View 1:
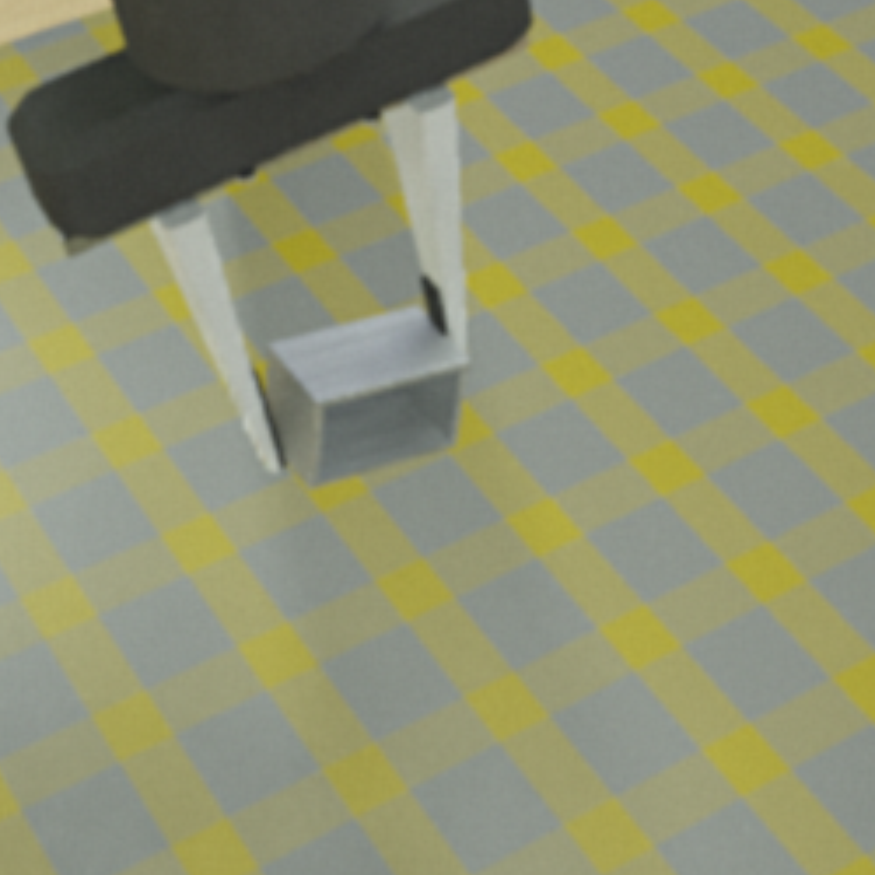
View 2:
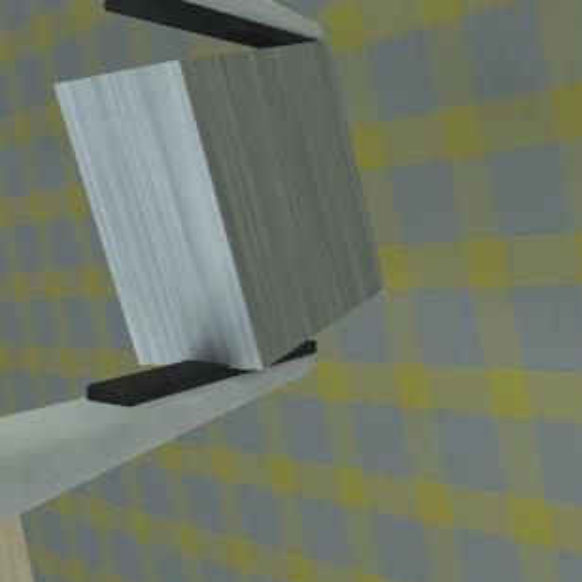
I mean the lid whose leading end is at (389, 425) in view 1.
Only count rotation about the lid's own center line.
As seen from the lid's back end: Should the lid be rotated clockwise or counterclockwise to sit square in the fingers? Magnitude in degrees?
Clockwise, 17°
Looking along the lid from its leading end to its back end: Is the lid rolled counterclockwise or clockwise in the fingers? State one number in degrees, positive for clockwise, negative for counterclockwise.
+17
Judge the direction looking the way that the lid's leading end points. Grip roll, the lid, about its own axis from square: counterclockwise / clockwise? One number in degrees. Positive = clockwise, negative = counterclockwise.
-17
